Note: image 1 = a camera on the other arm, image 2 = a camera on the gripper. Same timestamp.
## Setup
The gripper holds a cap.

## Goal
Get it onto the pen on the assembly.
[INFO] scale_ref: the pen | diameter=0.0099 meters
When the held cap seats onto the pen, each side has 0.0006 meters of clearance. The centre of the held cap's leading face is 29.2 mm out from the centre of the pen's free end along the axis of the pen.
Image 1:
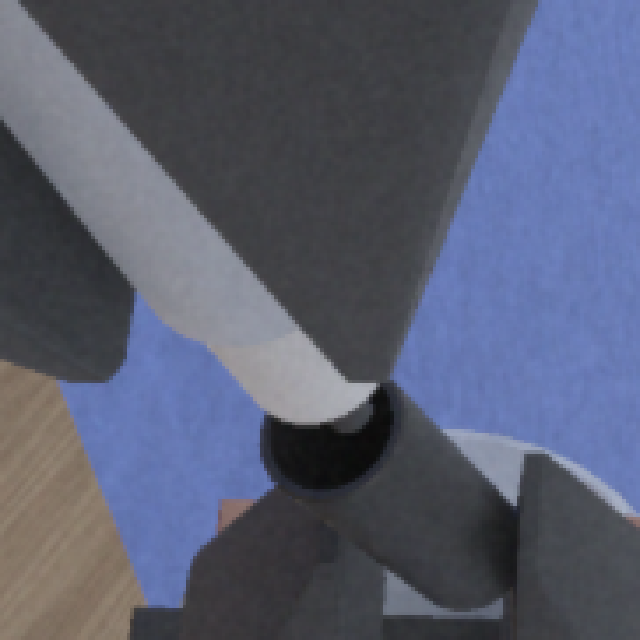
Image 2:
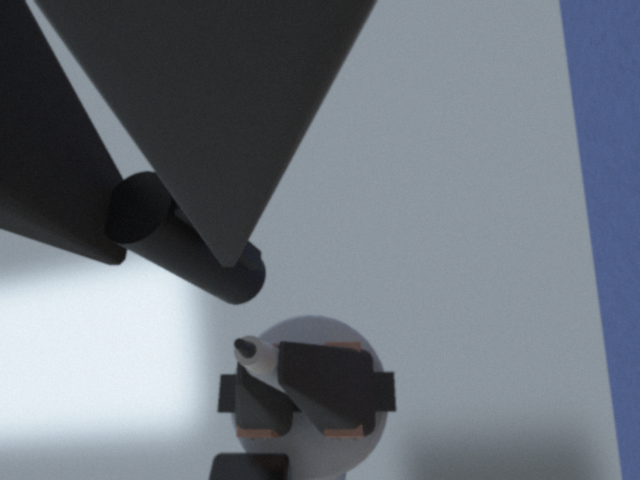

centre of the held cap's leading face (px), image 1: (331, 427)
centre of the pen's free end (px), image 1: (348, 411)
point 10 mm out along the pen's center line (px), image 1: (377, 458)
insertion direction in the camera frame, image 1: [0.00, -0.42, -0.91]
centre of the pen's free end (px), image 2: (238, 343)
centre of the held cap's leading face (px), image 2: (240, 277)
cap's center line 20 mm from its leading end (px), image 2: (194, 246)
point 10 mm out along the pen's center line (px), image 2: (227, 335)
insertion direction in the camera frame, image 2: [0.12, 0.40, 0.91]
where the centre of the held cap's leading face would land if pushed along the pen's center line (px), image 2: (269, 310)
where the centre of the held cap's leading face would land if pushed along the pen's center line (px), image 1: (239, 286)
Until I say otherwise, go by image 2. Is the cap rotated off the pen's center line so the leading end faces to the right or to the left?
right
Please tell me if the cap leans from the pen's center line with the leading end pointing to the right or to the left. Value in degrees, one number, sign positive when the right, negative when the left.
10
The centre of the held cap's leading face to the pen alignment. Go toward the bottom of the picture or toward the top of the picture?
down
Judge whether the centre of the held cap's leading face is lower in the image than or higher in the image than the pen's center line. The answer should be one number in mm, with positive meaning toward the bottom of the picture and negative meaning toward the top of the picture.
-9
